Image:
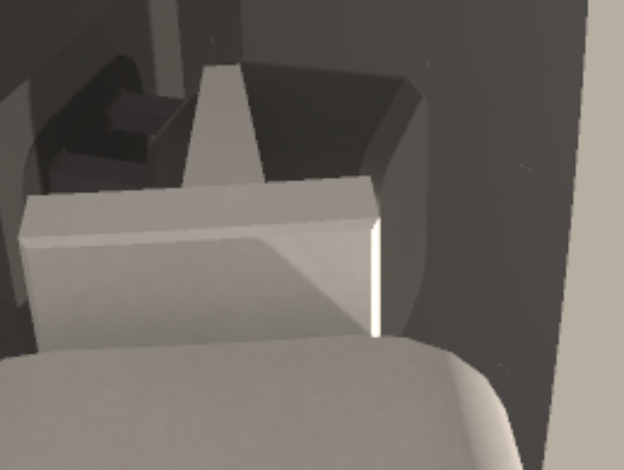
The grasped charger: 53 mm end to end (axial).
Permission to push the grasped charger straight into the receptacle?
Yes. It's lined up and straight, so push it straight in.
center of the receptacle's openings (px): (93, 190)
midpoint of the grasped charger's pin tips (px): (94, 189)
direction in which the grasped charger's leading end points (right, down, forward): [-0.93, -0.09, 0.36]
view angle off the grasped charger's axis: 64.2°
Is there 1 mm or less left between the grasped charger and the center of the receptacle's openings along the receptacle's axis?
yes
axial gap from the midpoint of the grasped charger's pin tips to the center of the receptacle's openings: 0.2 mm
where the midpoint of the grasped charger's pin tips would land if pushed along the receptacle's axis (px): (93, 189)
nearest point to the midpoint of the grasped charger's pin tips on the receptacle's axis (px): (94, 190)
